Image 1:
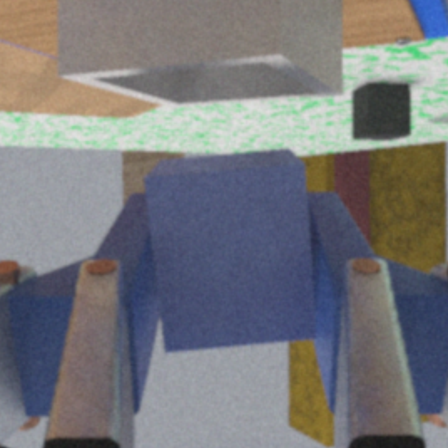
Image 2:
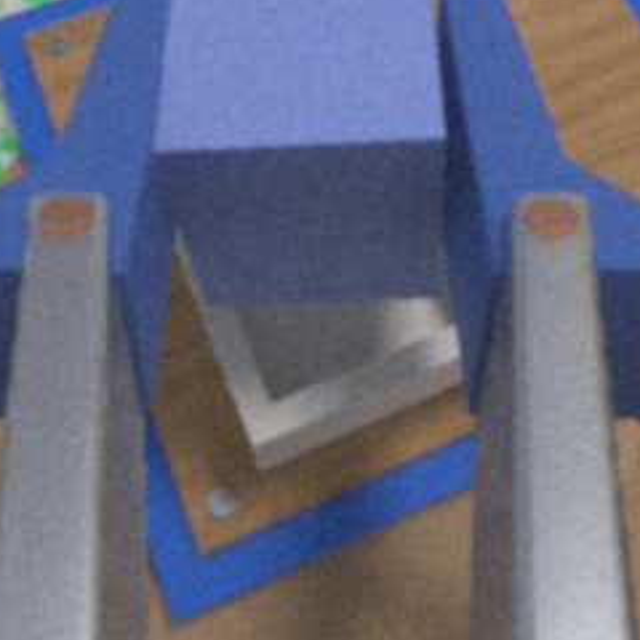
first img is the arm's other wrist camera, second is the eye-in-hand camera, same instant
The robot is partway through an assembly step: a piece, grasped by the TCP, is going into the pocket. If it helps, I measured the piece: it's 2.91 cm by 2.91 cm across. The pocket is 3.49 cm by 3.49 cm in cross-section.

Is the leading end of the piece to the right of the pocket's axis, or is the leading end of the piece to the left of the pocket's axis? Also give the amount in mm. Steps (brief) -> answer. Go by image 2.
Leading end at (323,204), pocket at (336,245)
Gap along the axis ≈ 15.0 mm
Pushed straight in, it lands at (322,243)
Its miss has a component of 14.5 px to the left
Scale that way ≈ 6.79 px/mm
Offset = 14.5 / 6.79 = 2.1 mm
Answer: 2.1 mm left

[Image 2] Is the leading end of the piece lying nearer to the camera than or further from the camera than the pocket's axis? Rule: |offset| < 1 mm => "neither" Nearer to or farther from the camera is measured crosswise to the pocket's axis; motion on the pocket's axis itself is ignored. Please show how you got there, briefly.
Image 2: leading end at (323,204), pocket at (336,245)
Image 1: leading end at (224,161), pocket at (213,86)
Let g be the gap along the axis, d the offset away from image 2's camera, and s the offset to the right in image 2
s ≈ -2.1 mm
In image 2 it looks 5.4 mm out along the axis: 0.35 g + 0.94 d + 0.02 s = 5.4
In image 1 it looks 14.8 mm out along the axis: 0.98 g + 0.17 d = 14.8
Solving: g = 15.1 mm, d = 0.2 mm
Answer: neither

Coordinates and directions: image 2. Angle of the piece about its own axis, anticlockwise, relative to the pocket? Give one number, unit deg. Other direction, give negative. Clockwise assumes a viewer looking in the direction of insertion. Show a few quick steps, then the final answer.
Across its leading end, its midline runs from (215,208) to (432,199)
Matched to the pocket, that would run from (221,245) to (421,164)
So it's rolled about 23° clockwise
Answer: -23

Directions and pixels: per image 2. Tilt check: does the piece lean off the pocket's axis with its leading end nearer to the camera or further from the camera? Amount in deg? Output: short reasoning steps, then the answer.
Leading end at (323,204)
30 mm back along its center line: (301,57)
If it were straight, that would be at (326,95)
The difference has a component of 39.5 px further from the camera
At about 7.95 px/mm, that's 39.5 / 7.95 = 5.0 mm
Its rear end leans asin(5.0 / 30) = 10° that way, so its leading end points nearer to the camera
Answer: 10° nearer

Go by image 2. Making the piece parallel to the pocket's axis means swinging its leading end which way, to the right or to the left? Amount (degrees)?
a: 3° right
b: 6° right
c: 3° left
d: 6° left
d

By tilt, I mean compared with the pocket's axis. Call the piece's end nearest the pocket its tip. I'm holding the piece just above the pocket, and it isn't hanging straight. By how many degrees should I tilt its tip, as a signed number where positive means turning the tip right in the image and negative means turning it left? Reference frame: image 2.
-6°

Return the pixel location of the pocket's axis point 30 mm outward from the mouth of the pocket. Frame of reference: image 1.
(214,235)

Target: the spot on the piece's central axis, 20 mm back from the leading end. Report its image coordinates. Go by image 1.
(233,256)

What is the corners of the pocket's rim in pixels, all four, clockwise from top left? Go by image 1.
(90,78), (264,62), (320,94), (178,104)

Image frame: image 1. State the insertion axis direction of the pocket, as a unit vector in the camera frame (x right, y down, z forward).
[-0.01, -1.00, 0.00]

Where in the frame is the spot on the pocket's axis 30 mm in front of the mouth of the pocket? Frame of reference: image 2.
(342,157)

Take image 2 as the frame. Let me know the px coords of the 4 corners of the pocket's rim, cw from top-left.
(184,188), (392,108), (497,306), (271,404)

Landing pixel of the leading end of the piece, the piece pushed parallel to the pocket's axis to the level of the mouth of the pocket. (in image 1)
(224,87)

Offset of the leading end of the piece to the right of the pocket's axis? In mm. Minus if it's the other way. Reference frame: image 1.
+2.1

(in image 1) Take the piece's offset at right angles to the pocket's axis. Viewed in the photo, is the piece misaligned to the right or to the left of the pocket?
Right

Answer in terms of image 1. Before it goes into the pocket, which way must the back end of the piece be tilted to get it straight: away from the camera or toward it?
The back end must be tilted 10° toward the camera.
